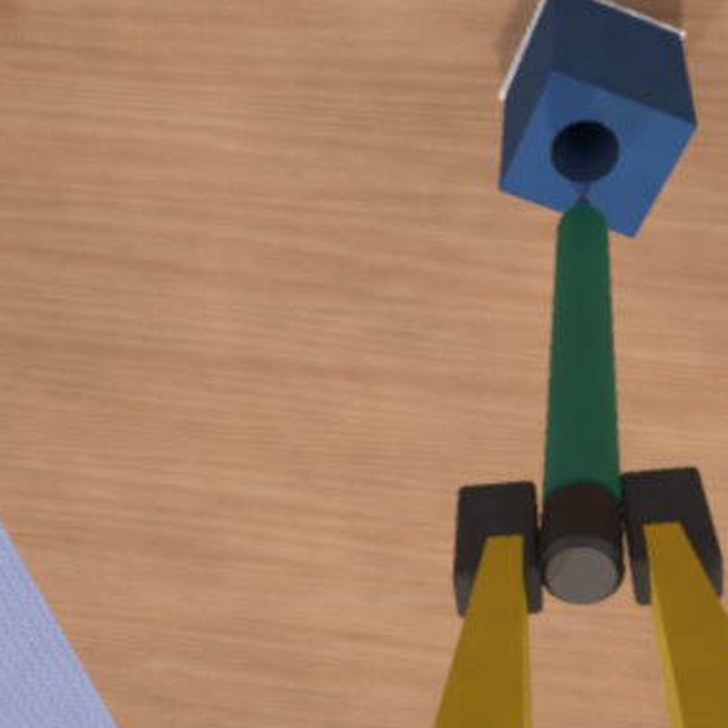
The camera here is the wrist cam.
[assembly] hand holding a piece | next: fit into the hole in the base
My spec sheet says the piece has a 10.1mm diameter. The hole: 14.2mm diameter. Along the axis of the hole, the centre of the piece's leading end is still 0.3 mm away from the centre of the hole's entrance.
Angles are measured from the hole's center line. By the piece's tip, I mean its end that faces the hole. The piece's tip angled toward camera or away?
away

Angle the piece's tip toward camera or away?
toward

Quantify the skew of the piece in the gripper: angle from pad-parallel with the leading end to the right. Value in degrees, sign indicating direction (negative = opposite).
3

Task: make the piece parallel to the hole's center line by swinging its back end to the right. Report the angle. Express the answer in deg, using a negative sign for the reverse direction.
1

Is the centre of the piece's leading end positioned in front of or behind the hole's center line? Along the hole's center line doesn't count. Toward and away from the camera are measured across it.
Behind

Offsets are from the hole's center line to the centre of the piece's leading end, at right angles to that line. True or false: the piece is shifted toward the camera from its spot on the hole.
False

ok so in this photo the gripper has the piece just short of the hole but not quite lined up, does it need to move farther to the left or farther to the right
farther to the right
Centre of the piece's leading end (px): [582, 196]
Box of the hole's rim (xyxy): [550, 120, 619, 183]
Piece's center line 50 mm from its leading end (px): [582, 292]
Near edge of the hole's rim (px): [583, 120]
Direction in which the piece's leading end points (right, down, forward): [0.10, -0.53, 0.84]
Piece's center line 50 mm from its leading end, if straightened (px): [587, 343]
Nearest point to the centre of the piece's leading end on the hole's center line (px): [584, 153]
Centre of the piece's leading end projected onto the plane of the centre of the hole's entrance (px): [582, 196]
